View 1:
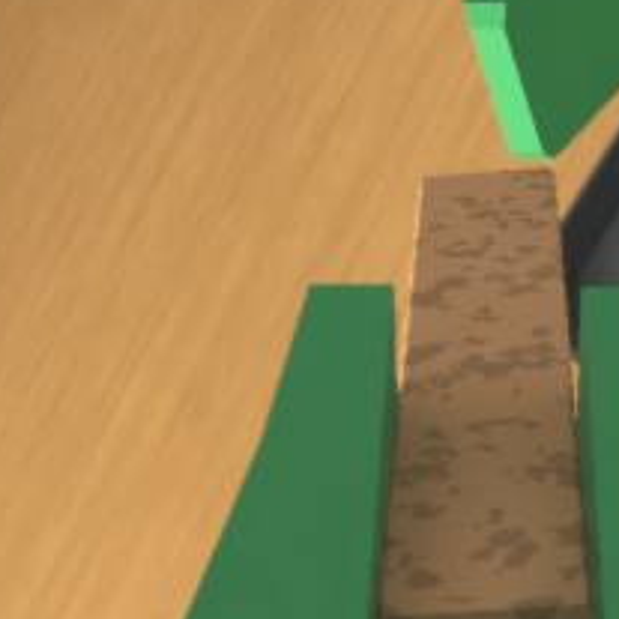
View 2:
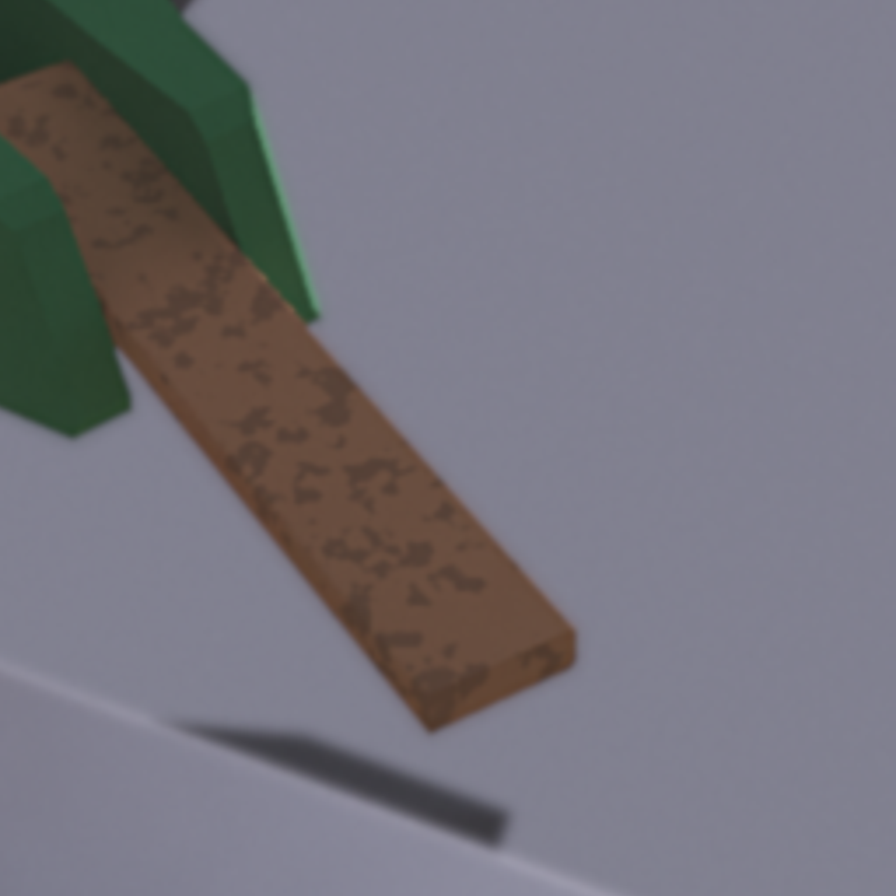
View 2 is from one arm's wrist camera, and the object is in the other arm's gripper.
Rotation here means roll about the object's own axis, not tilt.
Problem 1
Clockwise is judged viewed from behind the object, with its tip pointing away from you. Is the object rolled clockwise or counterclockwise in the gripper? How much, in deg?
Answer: 5 deg counterclockwise
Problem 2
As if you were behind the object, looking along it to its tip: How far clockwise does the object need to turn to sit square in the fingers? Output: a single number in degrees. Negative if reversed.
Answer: +5
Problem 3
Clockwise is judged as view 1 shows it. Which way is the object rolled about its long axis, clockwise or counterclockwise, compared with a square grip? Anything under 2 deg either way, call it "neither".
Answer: counterclockwise
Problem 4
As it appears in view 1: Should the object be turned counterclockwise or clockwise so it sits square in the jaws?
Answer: clockwise
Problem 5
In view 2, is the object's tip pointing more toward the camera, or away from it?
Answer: toward
